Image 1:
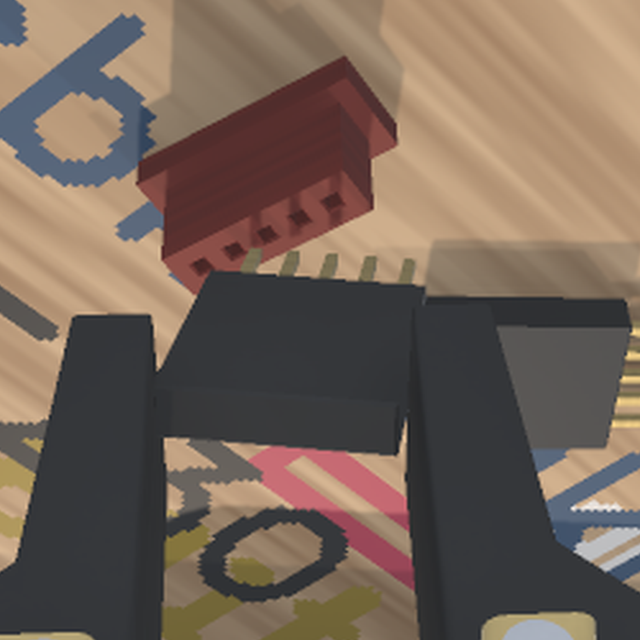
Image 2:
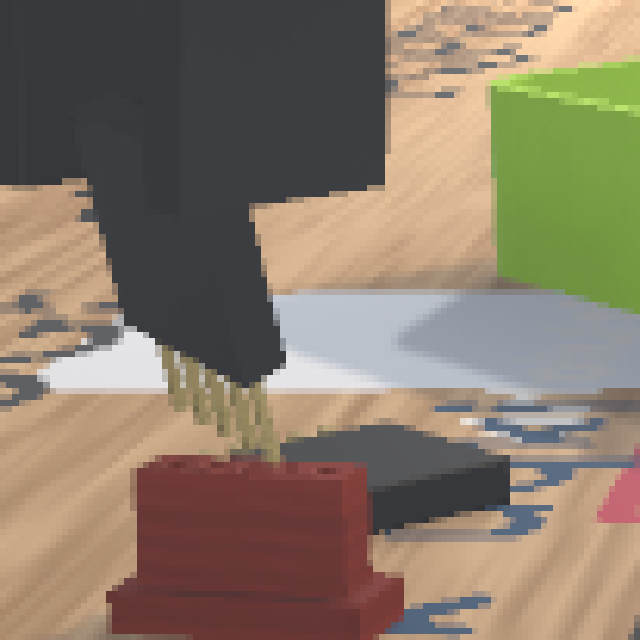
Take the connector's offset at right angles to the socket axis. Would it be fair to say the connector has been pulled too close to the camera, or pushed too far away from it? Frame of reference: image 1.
pushed
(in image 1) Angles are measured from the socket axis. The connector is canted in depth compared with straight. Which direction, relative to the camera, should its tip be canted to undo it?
Toward the camera
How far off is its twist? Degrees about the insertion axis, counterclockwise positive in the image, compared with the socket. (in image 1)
-32
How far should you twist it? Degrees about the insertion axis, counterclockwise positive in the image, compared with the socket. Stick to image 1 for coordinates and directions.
+32
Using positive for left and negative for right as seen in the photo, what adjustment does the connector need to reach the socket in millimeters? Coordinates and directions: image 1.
+5.9 mm
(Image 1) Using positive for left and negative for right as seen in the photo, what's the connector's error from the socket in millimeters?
-5.9 mm
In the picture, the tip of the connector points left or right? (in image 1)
right
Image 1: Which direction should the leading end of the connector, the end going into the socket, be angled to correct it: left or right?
left
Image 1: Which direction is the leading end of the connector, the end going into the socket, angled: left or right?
right
